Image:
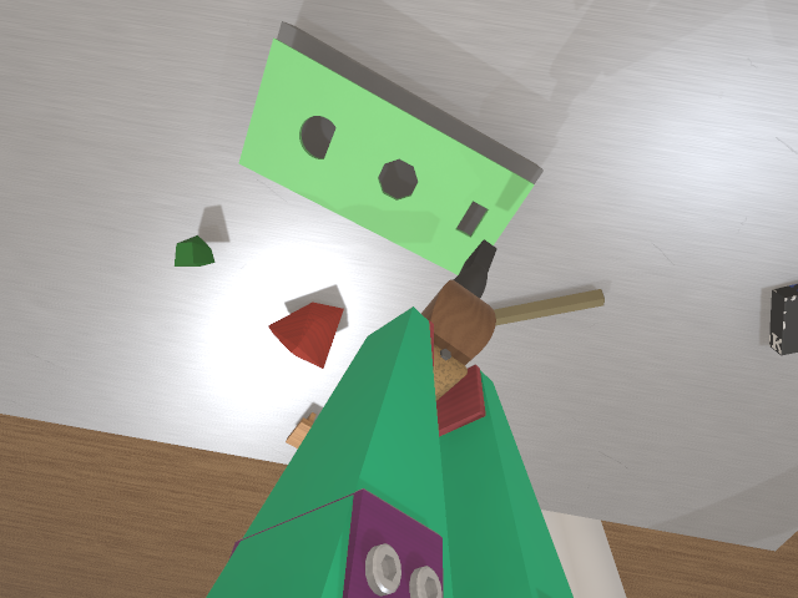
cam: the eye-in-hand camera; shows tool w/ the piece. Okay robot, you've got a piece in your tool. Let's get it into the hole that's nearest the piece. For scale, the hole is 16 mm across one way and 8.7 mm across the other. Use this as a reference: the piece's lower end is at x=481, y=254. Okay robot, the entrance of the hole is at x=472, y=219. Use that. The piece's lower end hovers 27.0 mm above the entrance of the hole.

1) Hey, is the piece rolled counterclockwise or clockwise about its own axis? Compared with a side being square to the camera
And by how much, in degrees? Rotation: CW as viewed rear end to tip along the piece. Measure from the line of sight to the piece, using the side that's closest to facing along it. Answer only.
15° clockwise

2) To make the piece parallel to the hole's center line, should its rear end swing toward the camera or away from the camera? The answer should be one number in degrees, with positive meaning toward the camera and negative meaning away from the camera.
2

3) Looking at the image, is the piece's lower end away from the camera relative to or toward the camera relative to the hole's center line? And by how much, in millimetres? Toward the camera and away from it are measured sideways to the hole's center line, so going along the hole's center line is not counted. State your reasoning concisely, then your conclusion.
Tip at x=481, y=254, hole at x=472, y=219
Gap along the axis ≈ 27.0 mm
Pushed straight in, it lands at x=476, y=233
Its miss has a component of 14.5 px away from the camera
Scale that way ≈ 1.93 px/mm
Offset = 14.5 / 1.93 = 7.5 mm
Answer: 7.5 mm away

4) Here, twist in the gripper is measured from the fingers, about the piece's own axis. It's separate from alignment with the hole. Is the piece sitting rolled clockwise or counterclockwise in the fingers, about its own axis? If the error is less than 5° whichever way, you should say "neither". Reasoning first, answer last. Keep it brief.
Across its tip, its midline runs from x=474, y=250 to x=487, y=258
Square in the fingers, that would run from x=476, y=248 to x=485, y=260
So it's rolled about 21° counterclockwise
Answer: counterclockwise

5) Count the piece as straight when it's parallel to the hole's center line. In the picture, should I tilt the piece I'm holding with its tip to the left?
Yes

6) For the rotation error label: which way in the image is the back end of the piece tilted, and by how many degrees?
Left, 17°
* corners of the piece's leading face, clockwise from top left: x=484, y=239, x=496, y=248, x=478, y=269, x=466, y=260
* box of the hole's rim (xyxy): [455, 201, 488, 237]
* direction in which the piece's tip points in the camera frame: [0.36, -0.54, 0.76]
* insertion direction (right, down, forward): [0.10, -0.48, 0.87]
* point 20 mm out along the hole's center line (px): x=474, y=233
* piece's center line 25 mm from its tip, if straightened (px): x=486, y=279
